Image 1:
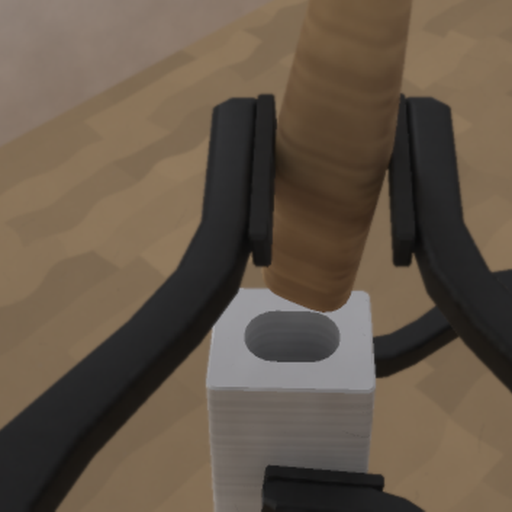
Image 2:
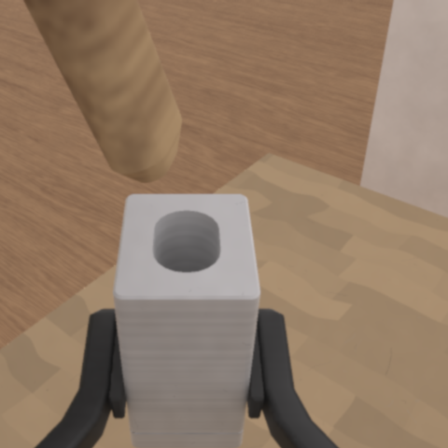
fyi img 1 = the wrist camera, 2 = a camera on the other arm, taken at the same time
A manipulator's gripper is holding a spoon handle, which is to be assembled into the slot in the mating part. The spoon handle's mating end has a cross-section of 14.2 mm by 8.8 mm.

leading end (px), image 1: x=304, y=290
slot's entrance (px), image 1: x=292, y=335
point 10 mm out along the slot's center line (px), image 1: x=292, y=293
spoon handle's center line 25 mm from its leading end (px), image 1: x=320, y=207
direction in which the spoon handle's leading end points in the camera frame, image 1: [-0.08, 0.63, 0.77]
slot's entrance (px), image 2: x=186, y=239
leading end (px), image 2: x=156, y=163
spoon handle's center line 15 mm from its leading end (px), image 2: x=114, y=68
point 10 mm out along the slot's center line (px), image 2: x=186, y=188
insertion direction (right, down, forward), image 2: [0.00, 0.74, 0.68]
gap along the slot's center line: 15.4 mm
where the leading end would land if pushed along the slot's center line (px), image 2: x=159, y=246
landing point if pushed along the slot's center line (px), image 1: x=303, y=356

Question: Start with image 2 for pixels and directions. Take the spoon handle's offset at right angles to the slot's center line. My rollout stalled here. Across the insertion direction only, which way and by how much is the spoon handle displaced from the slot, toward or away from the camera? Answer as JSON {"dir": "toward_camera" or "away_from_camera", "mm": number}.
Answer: {"dir": "toward_camera", "mm": 1.7}

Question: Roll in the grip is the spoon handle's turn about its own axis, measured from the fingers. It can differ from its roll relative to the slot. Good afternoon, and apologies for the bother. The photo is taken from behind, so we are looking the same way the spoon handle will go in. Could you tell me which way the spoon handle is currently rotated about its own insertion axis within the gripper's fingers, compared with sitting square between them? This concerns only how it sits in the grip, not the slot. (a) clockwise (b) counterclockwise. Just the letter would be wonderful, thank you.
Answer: a

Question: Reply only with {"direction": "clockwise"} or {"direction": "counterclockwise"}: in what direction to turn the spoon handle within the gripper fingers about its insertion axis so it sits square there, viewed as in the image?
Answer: {"direction": "counterclockwise"}

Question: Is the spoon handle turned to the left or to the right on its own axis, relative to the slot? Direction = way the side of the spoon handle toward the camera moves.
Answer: left

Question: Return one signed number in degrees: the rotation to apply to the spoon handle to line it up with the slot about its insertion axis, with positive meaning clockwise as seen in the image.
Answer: -19

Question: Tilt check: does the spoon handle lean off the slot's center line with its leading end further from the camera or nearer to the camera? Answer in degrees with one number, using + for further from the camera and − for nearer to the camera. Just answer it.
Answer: 4

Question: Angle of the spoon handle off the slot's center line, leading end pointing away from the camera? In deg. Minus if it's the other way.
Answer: 4

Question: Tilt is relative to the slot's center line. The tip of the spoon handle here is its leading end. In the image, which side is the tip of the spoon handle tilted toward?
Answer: Right

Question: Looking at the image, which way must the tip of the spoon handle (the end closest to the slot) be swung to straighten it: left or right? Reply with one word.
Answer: left

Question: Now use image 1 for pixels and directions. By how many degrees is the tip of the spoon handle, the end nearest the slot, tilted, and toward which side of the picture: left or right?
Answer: 4° to the left
